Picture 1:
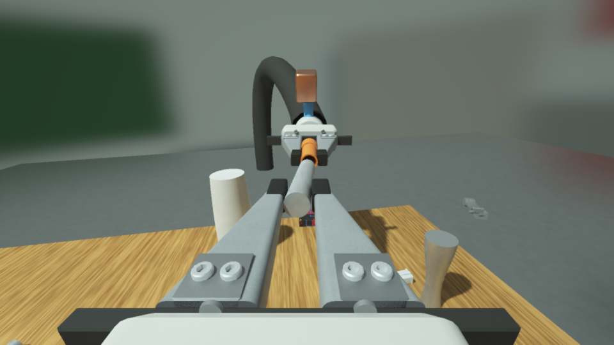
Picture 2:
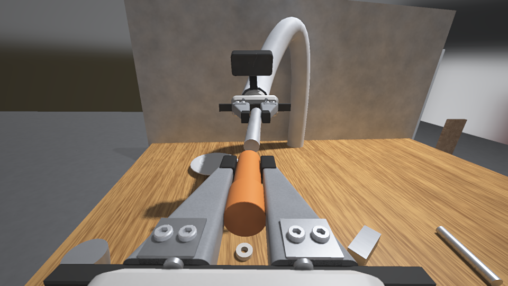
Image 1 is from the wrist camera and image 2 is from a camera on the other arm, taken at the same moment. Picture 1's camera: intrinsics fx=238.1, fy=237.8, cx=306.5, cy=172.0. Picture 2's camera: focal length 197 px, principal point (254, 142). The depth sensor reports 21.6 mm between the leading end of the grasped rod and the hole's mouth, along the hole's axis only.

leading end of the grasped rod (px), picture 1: (307, 167)
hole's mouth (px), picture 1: (309, 162)
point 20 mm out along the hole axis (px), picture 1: (309, 169)
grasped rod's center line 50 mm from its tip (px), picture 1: (302, 184)
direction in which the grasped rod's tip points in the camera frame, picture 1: [0.06, -0.23, 0.97]
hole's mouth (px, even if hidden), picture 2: (248, 160)
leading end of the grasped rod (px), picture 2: (251, 146)
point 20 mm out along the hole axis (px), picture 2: (249, 150)
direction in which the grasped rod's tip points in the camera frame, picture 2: [-0.05, 0.45, -0.89]
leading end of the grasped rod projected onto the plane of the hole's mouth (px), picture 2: (250, 157)
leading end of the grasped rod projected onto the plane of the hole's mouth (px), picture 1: (307, 159)

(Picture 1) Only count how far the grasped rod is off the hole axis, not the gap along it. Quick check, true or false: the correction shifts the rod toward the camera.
False

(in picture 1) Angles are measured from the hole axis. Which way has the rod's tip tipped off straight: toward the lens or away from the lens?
Away from the lens, by 6.7°.

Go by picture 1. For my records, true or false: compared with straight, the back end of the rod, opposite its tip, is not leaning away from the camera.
True

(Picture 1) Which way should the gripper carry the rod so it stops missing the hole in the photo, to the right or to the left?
It should carry it to the right.

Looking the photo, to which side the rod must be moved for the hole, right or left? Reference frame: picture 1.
Right

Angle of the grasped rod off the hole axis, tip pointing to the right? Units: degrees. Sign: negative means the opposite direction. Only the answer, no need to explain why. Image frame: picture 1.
2.9

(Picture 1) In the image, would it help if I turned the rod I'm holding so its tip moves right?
No

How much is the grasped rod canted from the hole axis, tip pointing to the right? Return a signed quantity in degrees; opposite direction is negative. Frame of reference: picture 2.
-2.3

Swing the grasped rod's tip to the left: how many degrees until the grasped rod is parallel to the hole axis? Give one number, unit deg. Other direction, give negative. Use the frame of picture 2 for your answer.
-2.3
